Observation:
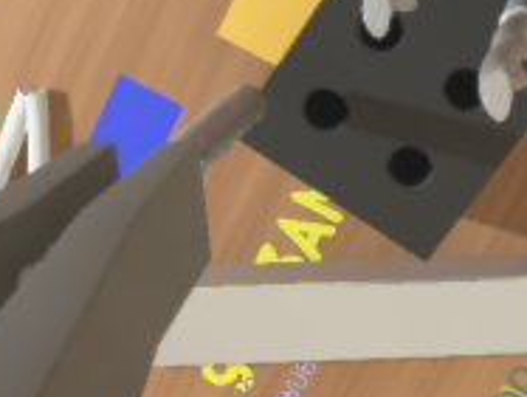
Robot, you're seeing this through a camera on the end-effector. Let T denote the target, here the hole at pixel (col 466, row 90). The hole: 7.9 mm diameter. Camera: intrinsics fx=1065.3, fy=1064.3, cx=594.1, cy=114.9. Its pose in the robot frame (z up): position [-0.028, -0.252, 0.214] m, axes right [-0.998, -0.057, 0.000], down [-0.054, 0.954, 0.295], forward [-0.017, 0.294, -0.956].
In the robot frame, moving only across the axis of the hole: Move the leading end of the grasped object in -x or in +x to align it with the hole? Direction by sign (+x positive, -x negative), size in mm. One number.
-36.8
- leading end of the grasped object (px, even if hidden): (247, 101)
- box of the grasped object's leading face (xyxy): [231, 86, 263, 117]
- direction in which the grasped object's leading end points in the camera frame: [0.00, -0.29, 0.96]
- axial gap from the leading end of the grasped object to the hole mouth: 10.2 mm
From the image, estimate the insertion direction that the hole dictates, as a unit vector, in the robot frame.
[0.00, 0.00, -1.00]
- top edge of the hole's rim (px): (465, 69)
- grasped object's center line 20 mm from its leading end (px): (207, 138)
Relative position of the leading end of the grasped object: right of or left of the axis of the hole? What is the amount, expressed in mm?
left, 36.9 mm
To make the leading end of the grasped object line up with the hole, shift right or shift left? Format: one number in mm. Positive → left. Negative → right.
-36.9
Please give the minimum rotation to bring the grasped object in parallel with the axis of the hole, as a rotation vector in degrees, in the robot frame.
[0, 0, 0]
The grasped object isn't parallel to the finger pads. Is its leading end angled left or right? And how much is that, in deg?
0°
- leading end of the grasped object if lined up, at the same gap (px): (459, 106)
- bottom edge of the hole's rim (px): (467, 111)
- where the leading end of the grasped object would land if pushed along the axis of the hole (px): (264, 86)
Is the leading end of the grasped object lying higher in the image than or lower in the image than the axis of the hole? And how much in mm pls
higher, 0.8 mm
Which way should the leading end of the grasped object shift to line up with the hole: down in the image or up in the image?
down
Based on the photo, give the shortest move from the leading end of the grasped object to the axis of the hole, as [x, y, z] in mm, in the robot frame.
[-36.8, -1.3, 0.0]
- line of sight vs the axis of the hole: 17°
